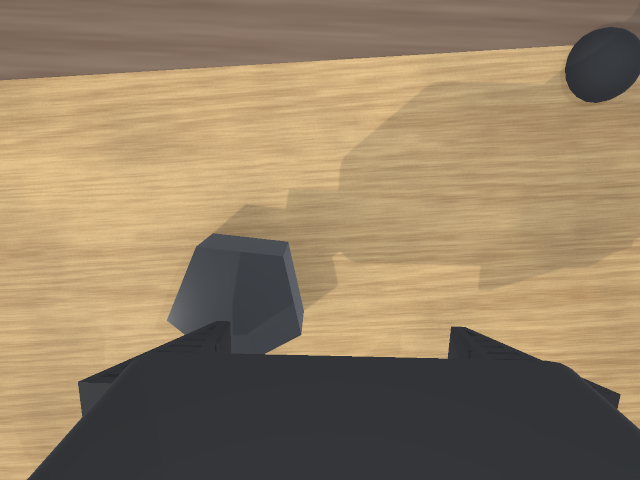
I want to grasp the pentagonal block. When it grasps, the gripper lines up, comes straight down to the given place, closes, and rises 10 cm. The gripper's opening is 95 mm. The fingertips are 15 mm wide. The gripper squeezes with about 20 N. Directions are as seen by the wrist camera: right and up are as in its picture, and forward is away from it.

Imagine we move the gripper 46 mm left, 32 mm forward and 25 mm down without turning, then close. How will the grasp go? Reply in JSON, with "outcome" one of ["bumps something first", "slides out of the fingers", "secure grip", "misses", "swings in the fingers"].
{"outcome": "misses"}

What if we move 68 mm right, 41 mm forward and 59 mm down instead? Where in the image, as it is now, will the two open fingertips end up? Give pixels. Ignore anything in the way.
(373, 427) and (549, 431)

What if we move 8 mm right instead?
(249, 336) and (466, 342)
